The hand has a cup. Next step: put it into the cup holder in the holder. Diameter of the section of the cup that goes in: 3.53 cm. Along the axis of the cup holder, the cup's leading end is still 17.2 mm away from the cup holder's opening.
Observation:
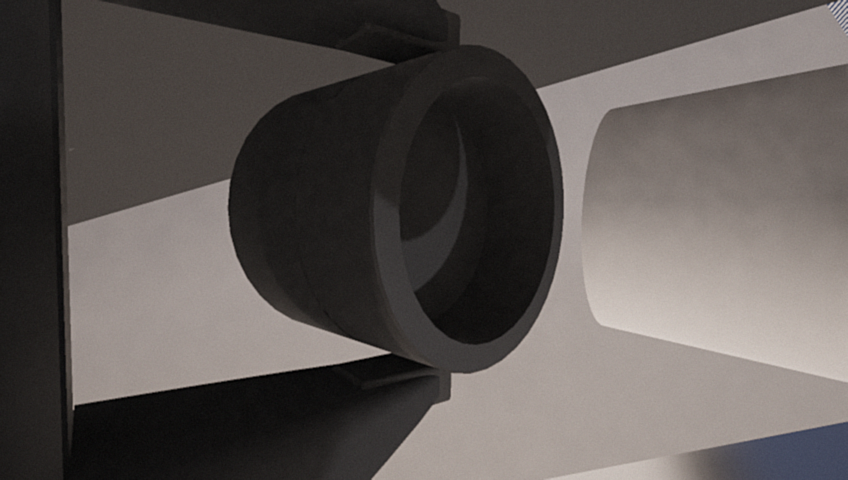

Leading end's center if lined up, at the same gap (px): [590, 215]
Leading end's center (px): [615, 218]
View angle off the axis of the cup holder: 56°
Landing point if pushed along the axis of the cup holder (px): [523, 216]
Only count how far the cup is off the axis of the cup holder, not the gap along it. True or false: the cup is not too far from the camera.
False
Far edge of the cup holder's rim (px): [554, 215]
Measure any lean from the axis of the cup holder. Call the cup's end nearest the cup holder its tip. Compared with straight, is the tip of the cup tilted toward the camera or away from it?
The tip is tilted 6° toward the camera.
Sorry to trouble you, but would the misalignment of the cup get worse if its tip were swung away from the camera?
No
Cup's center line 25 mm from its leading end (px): [815, 222]
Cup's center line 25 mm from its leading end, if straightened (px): [816, 223]
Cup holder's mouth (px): [493, 213]
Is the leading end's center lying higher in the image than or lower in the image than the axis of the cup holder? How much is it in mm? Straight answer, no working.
0 mm
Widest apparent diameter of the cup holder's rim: 267 px
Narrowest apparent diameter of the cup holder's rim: 154 px
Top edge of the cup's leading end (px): [620, 110]
